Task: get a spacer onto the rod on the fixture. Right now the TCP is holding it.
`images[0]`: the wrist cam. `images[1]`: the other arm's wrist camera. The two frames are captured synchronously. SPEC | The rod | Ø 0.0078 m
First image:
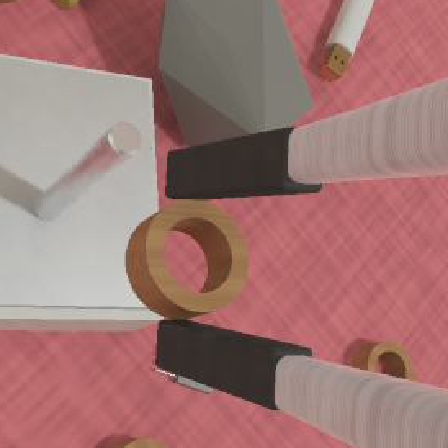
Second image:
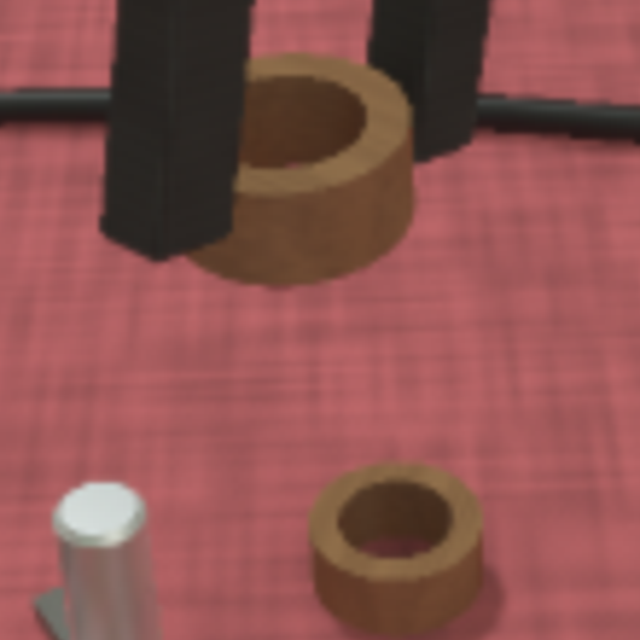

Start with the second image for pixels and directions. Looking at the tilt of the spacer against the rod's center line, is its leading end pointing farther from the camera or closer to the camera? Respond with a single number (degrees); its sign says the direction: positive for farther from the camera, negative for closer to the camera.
0

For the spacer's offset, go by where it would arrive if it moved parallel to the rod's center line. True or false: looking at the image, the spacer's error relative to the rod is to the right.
True

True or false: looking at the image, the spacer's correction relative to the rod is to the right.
False

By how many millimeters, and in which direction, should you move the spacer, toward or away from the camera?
24.1 mm toward the camera

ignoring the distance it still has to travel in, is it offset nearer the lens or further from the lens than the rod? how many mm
further from the lens, 24.1 mm
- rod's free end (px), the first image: [126, 137]
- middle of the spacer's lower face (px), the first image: [175, 265]
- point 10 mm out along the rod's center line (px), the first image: [144, 120]
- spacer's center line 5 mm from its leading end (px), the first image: [186, 260]
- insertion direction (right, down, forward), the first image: [-0.46, 0.22, 0.86]
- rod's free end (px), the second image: [98, 508]
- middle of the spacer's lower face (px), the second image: [291, 213]
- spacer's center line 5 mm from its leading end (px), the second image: [287, 166]
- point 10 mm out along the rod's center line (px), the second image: [85, 414]
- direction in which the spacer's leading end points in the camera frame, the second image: [0.06, 0.81, 0.59]
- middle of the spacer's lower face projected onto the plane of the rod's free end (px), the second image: [297, 307]
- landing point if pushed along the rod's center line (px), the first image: [153, 275]

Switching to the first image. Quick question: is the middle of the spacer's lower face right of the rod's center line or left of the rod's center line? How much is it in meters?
0.0069 m right

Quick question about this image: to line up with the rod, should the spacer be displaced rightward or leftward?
It should be displaced leftward.
